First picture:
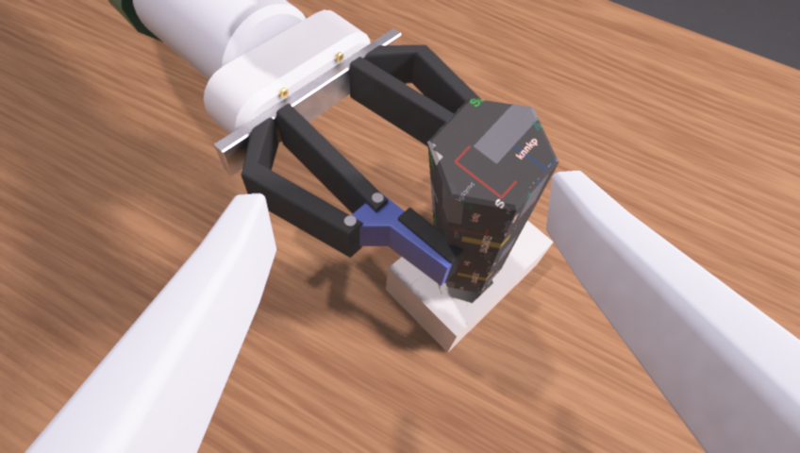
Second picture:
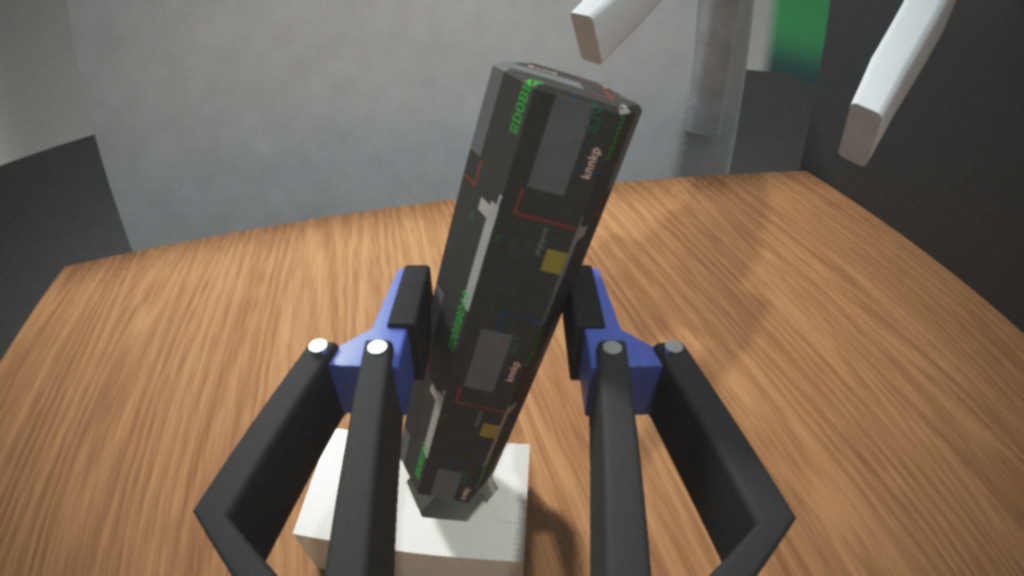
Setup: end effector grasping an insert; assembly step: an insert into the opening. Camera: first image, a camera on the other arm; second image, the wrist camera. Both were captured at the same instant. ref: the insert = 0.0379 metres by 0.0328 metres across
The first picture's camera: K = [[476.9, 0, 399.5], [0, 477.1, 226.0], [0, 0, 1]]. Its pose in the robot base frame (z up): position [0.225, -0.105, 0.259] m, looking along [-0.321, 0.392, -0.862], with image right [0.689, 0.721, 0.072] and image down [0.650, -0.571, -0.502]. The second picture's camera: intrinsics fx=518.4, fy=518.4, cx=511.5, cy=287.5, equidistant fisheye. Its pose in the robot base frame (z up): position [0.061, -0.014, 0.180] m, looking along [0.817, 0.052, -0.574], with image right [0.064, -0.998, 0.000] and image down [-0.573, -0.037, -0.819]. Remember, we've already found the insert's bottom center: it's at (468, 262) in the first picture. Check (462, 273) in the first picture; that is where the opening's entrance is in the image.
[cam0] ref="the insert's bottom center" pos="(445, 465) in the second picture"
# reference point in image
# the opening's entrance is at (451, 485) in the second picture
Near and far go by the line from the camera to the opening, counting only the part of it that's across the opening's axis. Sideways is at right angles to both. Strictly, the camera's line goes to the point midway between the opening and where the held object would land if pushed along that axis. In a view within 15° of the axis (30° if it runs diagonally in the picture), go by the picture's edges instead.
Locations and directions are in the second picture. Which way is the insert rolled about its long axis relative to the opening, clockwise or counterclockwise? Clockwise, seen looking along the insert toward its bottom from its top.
counterclockwise
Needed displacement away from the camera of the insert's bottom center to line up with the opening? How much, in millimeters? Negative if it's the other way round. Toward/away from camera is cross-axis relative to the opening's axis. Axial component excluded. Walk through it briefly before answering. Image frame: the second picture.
The second picture: bottom at (445, 465), opening at (451, 485)
The first picture: bottom at (468, 262), opening at (462, 273)
Let g be the gap along the axis, d the offset away from the second picture's camera, and s the offset to the right in the second picture
s ≈ -1.0 mm
In the second picture it looks 8.0 mm out along the axis: 0.55 g + 0.83 d = 8.0
In the first picture it looks 0.5 mm across the axis (right is positive): 1.0 d - 0.09 s = 0.5
Solving: g = 13.9 mm, d = 0.4 mm
=> -0.4
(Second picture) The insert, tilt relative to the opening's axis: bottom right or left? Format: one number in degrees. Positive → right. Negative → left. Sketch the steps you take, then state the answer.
Bottom at (445, 465)
50 mm back along its center line: (475, 375)
If it were straight, that would be at (432, 374)
The difference has a component of 42.4 px right
At about 3.09 px/mm, that's 42.4 / 3.09 = 13.7 mm
Its top leans asin(13.7 / 50) = 16° that way, so its bottom points left
=> -16
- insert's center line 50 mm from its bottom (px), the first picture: (473, 239)
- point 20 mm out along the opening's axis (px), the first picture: (469, 259)
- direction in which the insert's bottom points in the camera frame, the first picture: [0.09, 0.29, 0.95]
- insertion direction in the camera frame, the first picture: [-0.07, 0.50, 0.86]
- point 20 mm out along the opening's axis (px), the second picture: (447, 456)
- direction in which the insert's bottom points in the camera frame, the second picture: [-0.27, 0.81, 0.52]
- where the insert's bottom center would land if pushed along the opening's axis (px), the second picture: (449, 484)
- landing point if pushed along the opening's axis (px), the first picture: (463, 272)
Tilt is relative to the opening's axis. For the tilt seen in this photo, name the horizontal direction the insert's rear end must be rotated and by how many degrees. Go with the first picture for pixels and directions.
Right, 3°
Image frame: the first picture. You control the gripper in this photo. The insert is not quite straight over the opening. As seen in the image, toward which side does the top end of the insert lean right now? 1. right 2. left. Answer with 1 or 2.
2
